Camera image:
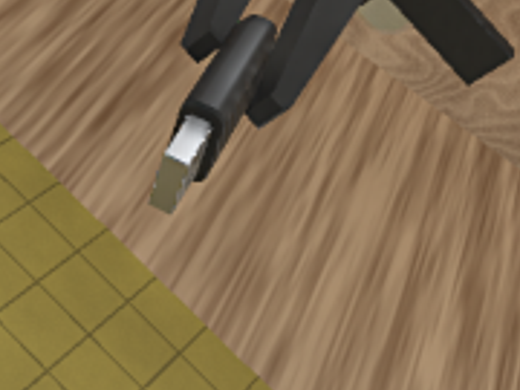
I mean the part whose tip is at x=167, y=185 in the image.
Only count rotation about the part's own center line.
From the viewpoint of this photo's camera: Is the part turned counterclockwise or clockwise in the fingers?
Counterclockwise
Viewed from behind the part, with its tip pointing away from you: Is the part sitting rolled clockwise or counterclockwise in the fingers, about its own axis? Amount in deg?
Clockwise, 29.5 degrees
